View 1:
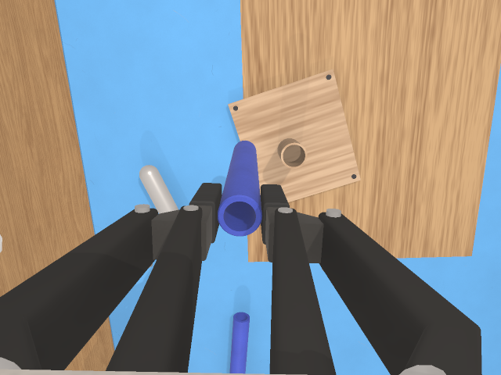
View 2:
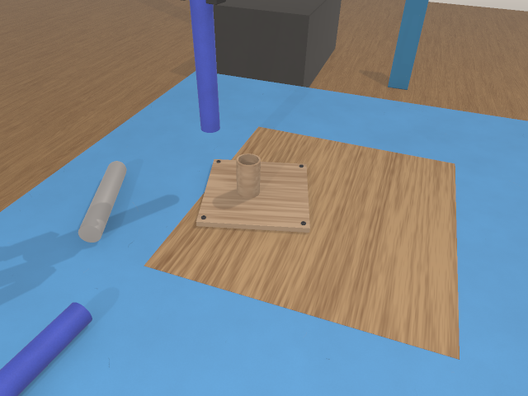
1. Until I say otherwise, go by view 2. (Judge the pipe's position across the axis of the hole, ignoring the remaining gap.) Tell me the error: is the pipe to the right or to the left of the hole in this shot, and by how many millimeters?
To the left, 33.5 millimeters
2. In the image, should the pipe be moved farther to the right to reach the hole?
Yes
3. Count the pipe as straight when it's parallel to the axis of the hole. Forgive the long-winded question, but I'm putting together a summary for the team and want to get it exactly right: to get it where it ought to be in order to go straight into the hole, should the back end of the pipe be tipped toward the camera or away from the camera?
Away
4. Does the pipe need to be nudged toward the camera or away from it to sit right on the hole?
Toward it
